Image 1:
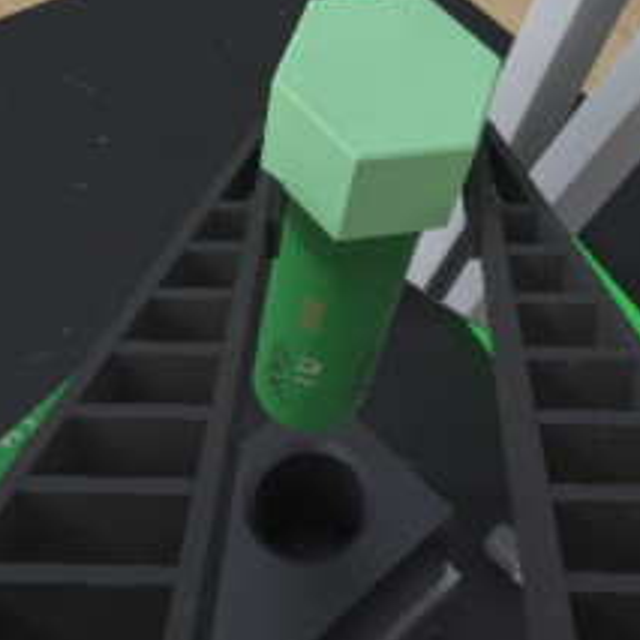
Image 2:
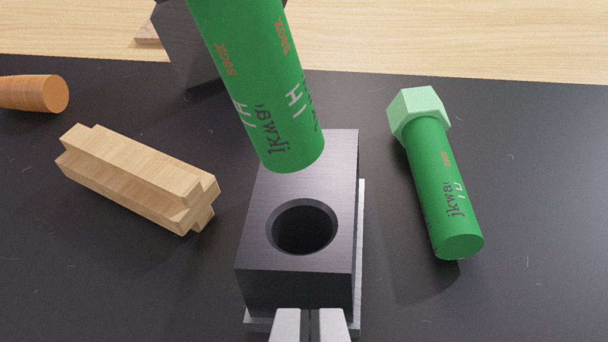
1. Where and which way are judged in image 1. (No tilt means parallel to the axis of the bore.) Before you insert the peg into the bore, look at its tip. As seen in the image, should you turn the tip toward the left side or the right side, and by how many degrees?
The right side, 8 degrees

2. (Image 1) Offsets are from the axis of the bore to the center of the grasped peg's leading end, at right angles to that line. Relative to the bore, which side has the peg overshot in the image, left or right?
Right

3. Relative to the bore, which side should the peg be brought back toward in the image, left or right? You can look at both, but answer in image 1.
Left

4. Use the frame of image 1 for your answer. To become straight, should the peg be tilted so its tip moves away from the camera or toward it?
It should be tilted so its tip moves toward the camera.

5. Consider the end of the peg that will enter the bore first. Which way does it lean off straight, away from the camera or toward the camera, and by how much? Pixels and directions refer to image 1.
Away from the camera, 5°

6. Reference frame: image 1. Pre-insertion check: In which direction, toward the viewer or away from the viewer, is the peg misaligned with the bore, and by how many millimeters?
Away from the viewer, 3.5 mm

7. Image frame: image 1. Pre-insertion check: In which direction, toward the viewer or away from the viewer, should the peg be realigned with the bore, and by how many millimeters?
Toward the viewer, 3.5 mm

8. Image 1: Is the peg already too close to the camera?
No
